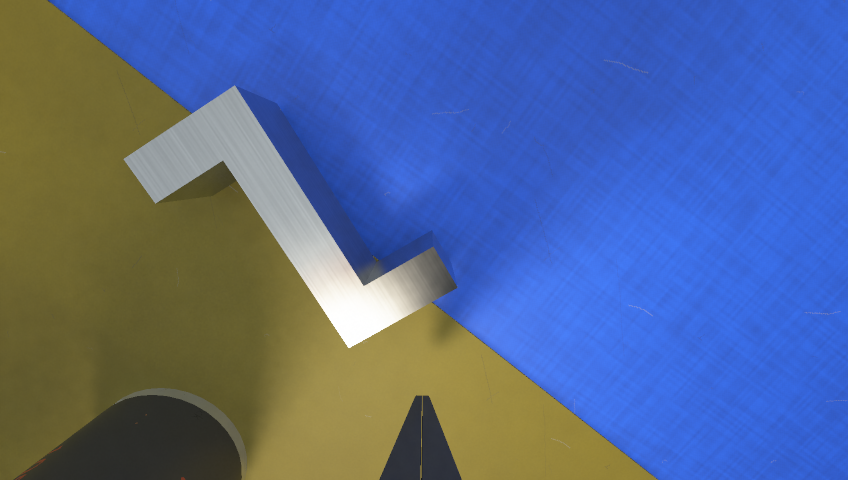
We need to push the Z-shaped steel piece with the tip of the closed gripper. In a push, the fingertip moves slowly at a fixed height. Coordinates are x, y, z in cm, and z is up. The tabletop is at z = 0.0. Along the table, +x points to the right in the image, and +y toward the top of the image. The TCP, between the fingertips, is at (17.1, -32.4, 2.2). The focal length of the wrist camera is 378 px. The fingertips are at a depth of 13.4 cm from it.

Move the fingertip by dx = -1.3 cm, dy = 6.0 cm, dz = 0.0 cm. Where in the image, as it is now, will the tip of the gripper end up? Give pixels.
(382, 231)

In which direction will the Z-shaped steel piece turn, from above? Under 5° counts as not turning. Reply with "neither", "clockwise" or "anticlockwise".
anticlockwise

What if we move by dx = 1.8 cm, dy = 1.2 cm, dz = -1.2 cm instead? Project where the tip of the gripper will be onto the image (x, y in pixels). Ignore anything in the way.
(469, 351)

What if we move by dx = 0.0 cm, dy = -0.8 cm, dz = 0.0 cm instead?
(422, 420)
